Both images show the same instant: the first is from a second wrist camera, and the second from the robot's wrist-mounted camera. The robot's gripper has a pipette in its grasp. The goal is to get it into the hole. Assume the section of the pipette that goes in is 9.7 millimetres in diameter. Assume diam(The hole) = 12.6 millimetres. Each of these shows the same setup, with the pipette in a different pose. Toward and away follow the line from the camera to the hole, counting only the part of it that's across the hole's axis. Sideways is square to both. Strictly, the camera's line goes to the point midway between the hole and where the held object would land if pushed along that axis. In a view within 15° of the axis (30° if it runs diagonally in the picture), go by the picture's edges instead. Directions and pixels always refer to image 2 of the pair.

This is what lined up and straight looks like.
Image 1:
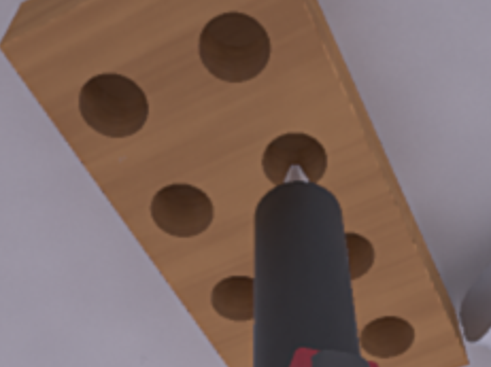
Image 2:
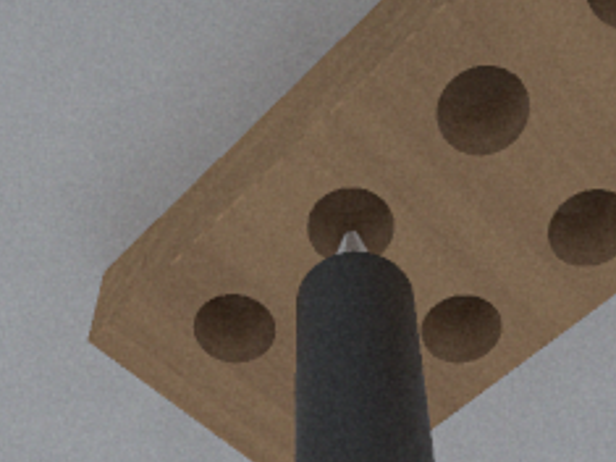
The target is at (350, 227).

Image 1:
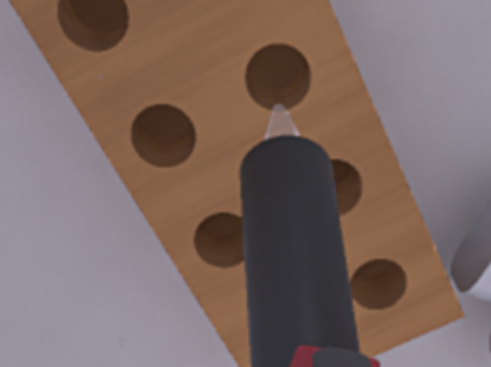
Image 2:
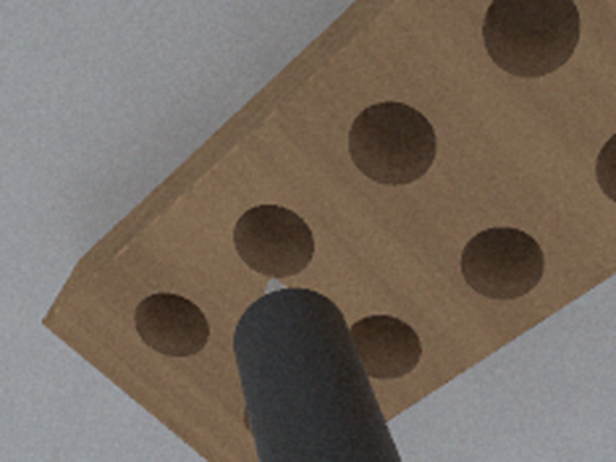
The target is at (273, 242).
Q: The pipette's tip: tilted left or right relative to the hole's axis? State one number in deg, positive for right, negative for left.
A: -16

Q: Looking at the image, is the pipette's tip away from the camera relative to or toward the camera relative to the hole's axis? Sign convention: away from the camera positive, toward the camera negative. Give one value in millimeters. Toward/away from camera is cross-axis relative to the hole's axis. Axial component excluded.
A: -0.9
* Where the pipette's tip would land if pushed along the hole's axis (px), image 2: (288, 242)
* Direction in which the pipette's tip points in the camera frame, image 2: [-0.20, -0.59, 0.79]

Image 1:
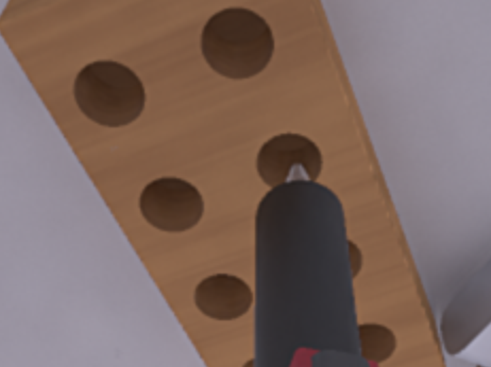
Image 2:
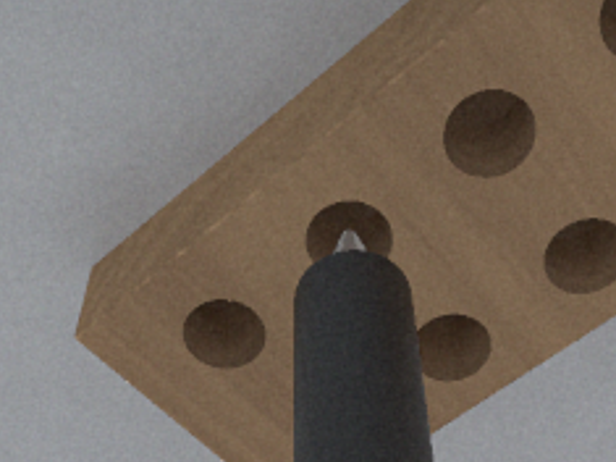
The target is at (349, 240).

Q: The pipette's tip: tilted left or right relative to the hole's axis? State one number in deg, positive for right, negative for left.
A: 0

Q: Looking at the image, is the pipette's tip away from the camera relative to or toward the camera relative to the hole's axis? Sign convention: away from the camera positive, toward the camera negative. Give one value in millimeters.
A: -1.5
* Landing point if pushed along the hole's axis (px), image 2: (348, 231)
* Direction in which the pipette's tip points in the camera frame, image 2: [-0.04, -0.68, 0.73]

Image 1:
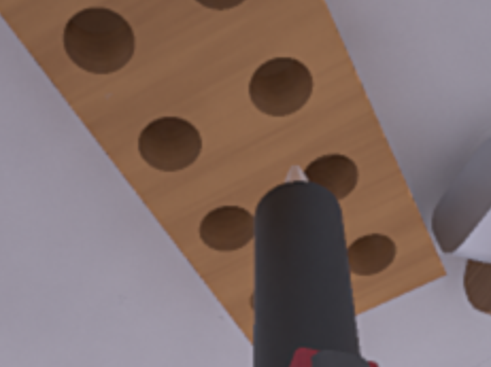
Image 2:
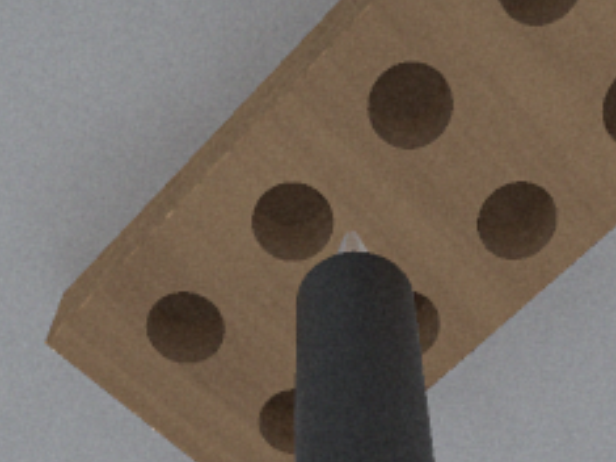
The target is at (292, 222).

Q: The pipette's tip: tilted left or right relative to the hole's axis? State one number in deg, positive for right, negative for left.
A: 2

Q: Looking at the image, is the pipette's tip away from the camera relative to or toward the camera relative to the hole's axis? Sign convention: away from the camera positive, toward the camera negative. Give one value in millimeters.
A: -2.3
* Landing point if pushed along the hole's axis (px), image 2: (345, 202)
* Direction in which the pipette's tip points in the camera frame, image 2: [-0.04, -0.68, 0.74]

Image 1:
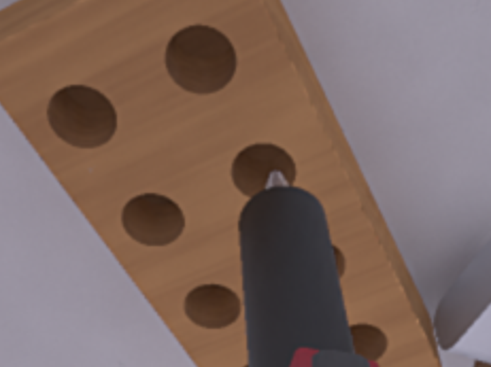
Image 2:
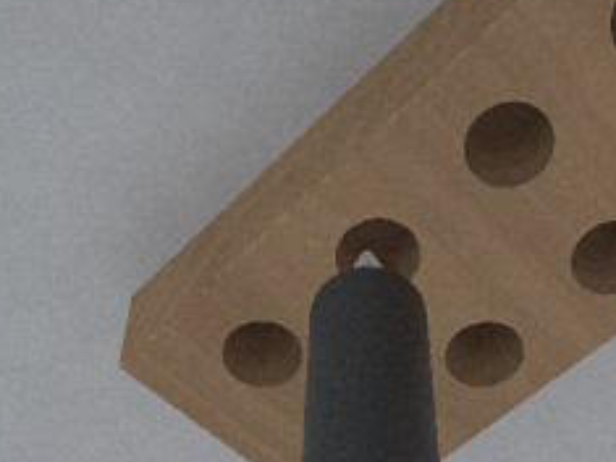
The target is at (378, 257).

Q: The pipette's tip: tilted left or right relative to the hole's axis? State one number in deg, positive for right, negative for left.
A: 2

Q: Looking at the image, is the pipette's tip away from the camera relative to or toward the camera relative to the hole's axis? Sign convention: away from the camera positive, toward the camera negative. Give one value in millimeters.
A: -2.0
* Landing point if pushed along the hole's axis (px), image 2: (366, 246)
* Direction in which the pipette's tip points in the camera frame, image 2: [-0.01, -0.64, 0.77]
